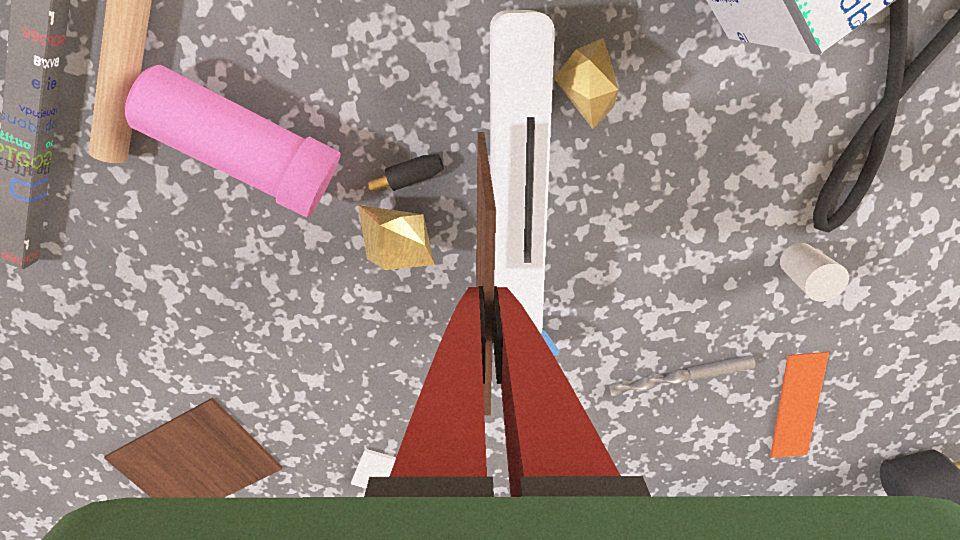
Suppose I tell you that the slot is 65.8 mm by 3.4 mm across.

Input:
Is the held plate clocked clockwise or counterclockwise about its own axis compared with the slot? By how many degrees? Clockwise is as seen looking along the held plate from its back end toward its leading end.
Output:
1° clockwise

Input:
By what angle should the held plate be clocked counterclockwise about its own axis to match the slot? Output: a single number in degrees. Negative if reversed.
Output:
+1

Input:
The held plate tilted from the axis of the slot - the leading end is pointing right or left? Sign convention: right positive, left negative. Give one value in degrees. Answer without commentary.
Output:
-1

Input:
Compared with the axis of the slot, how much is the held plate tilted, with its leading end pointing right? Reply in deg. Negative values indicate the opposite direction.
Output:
-1
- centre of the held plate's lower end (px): [479, 210]
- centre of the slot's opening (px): [528, 194]
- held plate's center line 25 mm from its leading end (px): [481, 233]
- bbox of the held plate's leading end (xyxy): [475, 132, 484, 279]
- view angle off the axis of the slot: 19°
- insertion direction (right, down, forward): [-0.01, -0.44, 0.90]
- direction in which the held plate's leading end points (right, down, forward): [-0.03, -0.44, 0.90]
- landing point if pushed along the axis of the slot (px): [479, 201]
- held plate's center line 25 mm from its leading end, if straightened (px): [480, 233]
